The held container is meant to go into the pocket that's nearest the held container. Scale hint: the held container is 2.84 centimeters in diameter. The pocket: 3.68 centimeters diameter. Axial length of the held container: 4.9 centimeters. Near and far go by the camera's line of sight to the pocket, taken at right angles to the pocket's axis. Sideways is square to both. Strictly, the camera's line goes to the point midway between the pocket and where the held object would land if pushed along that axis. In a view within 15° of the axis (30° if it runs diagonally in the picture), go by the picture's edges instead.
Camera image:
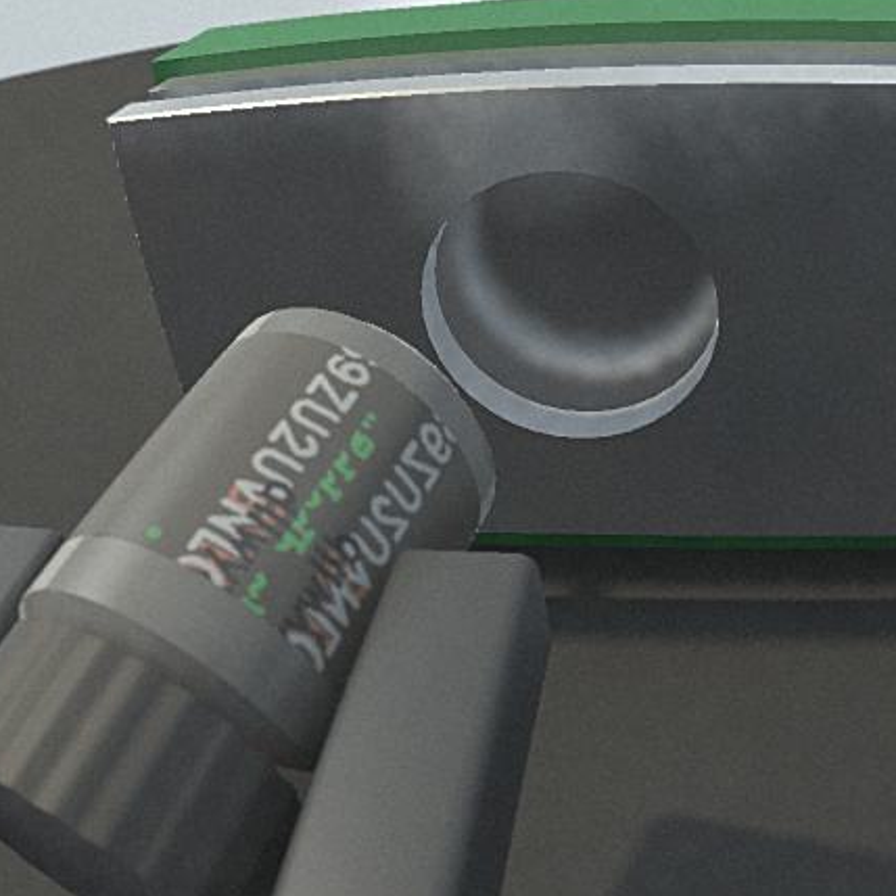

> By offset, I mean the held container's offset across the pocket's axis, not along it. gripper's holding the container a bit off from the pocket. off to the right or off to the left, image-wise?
to the left
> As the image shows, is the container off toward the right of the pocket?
No
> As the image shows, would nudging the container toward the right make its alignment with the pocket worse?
No
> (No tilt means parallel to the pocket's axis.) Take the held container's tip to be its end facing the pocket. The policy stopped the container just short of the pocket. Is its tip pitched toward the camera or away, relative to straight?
Its tip is pitched toward the camera.
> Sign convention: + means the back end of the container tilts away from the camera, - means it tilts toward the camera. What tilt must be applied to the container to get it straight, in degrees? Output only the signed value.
-11.9
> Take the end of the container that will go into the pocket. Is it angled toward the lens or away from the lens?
Toward the lens
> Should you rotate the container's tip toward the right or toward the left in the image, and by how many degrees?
Toward the left, 7.2°
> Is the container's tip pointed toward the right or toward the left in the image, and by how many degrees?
Toward the right, 7.2°
